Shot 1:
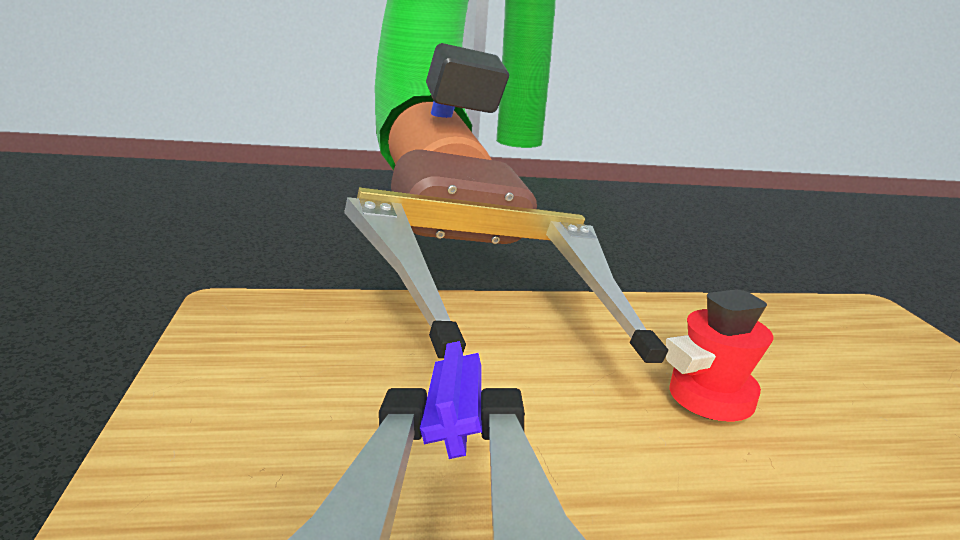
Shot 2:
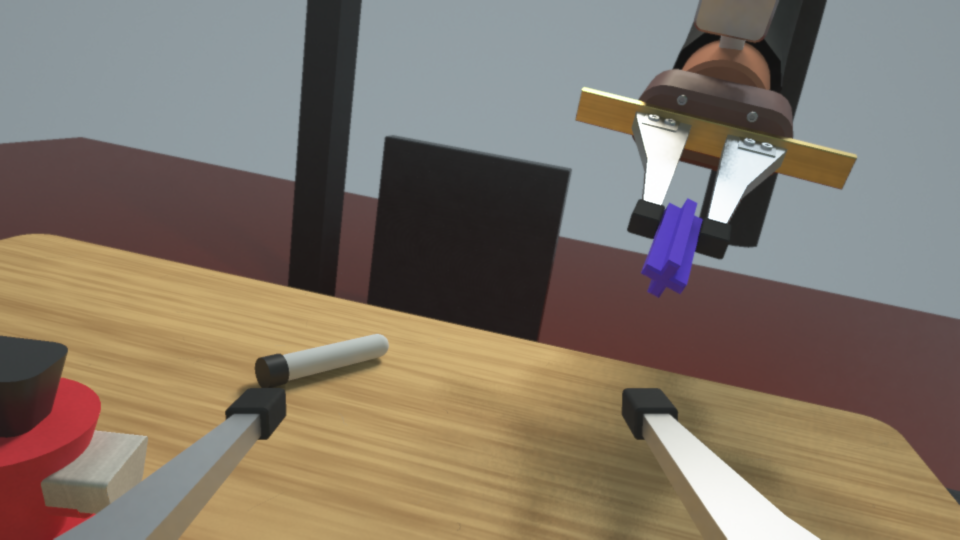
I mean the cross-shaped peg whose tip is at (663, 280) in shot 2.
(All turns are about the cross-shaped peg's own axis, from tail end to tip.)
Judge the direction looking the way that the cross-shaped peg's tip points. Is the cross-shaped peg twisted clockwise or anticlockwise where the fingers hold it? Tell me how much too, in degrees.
Anticlockwise, 12°
